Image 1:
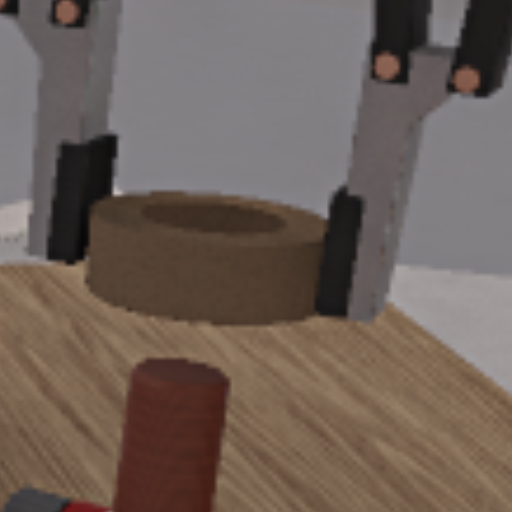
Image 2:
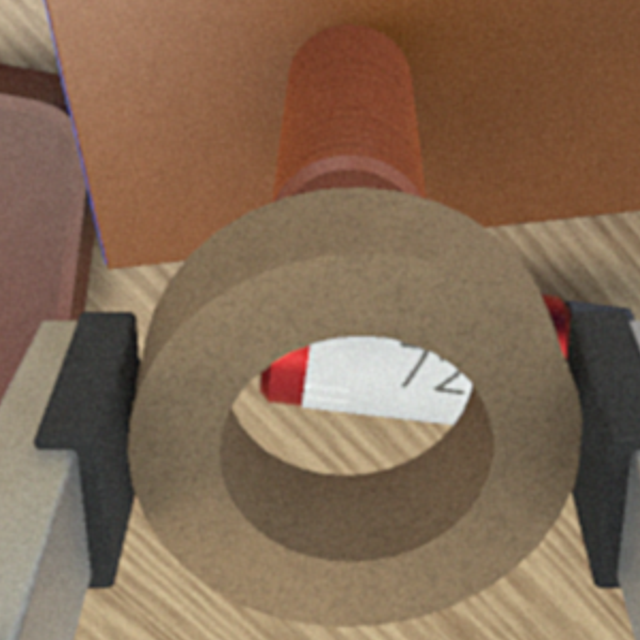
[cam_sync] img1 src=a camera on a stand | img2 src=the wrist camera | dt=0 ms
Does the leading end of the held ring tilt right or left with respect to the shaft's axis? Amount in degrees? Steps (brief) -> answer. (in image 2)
Leading end at [349, 373]
10 mm back along its center line: [354, 423]
If it were straight, that would be at [349, 423]
The difference has a component of 4.5 px right
At about 9.04 px/mm, that's 4.5 / 9.04 = 0.5 mm
Its rear end leans asin(0.5 / 10) = 3° that way, so its leading end points left
So: 3 degrees left
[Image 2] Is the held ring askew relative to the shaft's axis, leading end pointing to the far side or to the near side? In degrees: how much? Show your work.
If it were straight, the held ring would be seen about 33° from end-on
It's seen about 33° from end-on
Its rear end leans 33 - 33 = 0°
So: 0 degrees
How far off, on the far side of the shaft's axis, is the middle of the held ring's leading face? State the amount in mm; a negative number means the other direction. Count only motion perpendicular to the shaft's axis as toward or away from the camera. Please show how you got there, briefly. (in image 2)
Image 2: leading end at [349, 373], shaft at [349, 233]
Image 1: leading end at [206, 294], shaft at [181, 370]
Let g be the gap along the axis, d the offset away from image 2's camera, and s the offset to the right in image 2
s ≈ 0.1 mm
In image 2 it looks 16.5 mm out along the axis: 0.45 g + 0.89 d = 16.5
In image 1 it looks 15.9 mm out along the axis: 0.96 g + 0.28 d + 0.07 s = 15.9
Solving: g = 13.1 mm, d = 11.9 mm
So: 11.9
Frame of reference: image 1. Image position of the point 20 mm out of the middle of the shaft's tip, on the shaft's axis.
[194, 273]
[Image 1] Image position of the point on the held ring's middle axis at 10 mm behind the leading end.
[211, 245]
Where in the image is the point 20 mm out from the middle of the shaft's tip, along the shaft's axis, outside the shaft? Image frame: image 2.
[349, 316]
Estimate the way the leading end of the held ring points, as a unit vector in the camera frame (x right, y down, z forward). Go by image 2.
[-0.05, -0.44, 0.90]
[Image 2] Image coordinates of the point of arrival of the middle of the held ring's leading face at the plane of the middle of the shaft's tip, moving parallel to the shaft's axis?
[349, 316]
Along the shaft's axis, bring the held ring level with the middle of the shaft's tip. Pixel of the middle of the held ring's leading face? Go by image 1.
[198, 356]
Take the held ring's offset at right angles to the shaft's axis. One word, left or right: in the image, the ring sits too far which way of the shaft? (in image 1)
right
